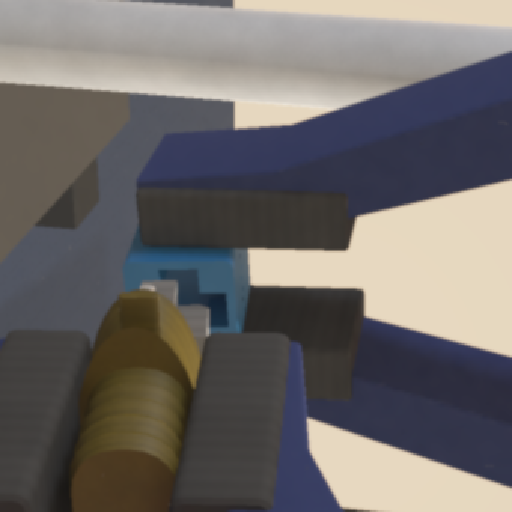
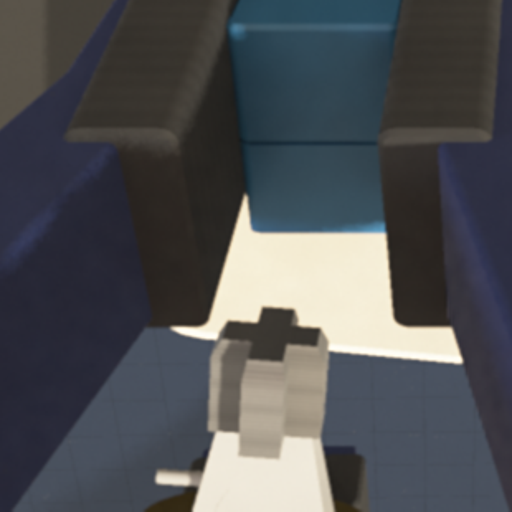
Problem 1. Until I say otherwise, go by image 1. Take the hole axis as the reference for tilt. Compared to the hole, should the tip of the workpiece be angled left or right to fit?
Right.
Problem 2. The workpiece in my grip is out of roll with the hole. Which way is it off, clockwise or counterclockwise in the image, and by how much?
Clockwise, by 2°.
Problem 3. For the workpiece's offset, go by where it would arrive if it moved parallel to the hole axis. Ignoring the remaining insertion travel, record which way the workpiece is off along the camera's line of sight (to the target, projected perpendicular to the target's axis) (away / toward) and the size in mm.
Toward, 9.6 mm
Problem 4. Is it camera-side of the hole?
Yes.
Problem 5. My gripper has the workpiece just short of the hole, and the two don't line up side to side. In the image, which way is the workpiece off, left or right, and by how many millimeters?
Left, 2.6 mm
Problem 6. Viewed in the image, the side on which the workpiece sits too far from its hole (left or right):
Left
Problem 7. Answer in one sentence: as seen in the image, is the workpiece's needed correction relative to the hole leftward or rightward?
Its needed correction is rightward.
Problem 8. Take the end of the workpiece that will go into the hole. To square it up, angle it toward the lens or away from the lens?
Toward the lens
